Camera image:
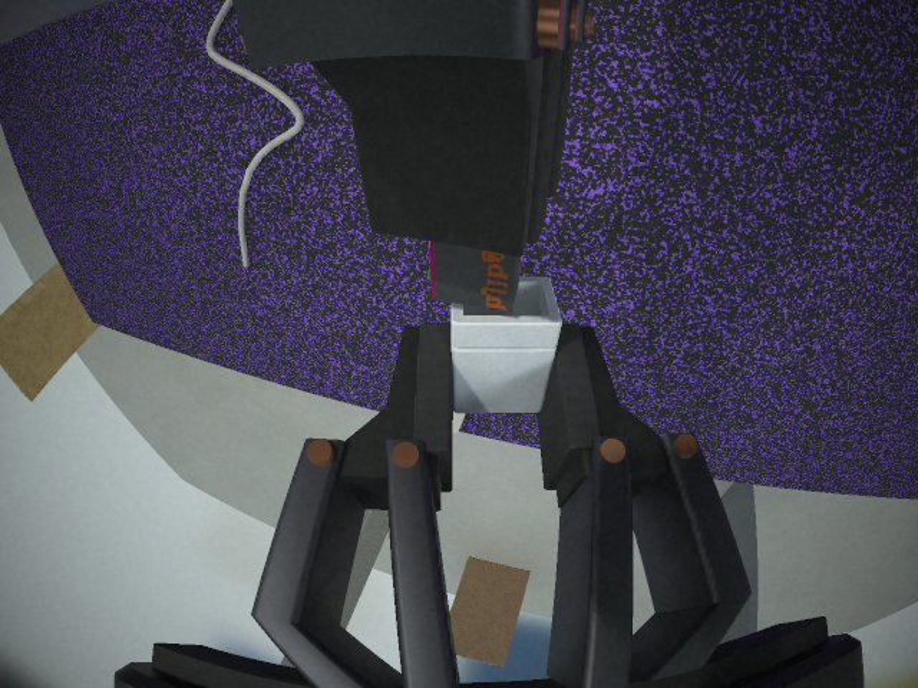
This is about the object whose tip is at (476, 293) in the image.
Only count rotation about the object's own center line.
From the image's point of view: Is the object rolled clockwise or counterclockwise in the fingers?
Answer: counterclockwise
